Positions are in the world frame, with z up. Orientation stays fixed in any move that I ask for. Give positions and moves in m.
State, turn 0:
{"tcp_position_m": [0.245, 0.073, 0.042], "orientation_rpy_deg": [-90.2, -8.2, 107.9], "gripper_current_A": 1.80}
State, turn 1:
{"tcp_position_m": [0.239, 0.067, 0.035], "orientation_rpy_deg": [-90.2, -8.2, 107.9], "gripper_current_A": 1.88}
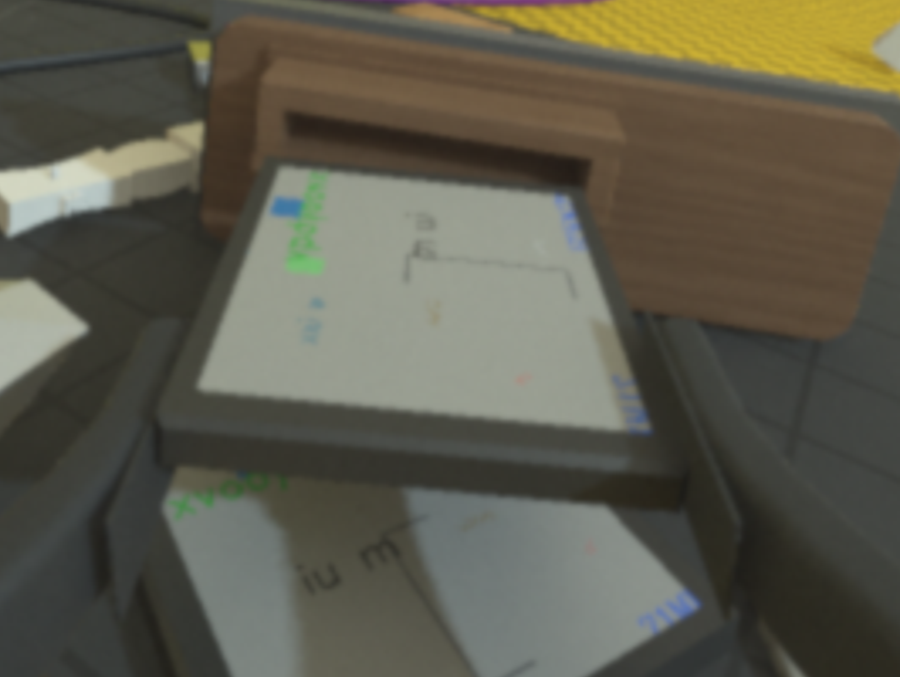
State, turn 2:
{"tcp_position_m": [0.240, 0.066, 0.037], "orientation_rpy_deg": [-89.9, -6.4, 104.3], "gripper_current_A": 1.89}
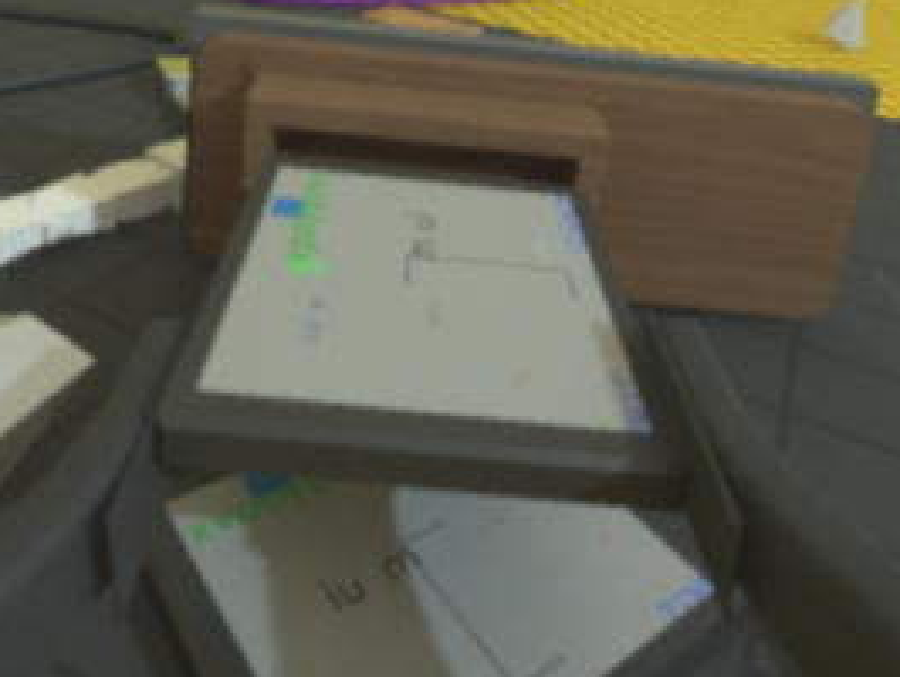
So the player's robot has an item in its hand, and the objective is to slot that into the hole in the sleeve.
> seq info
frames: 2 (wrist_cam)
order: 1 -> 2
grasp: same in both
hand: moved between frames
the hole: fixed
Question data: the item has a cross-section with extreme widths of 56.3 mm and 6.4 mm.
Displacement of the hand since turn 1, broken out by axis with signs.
[0.001, -0.001, 0.002]

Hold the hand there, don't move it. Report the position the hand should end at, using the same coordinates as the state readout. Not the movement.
[0.240, 0.066, 0.037]
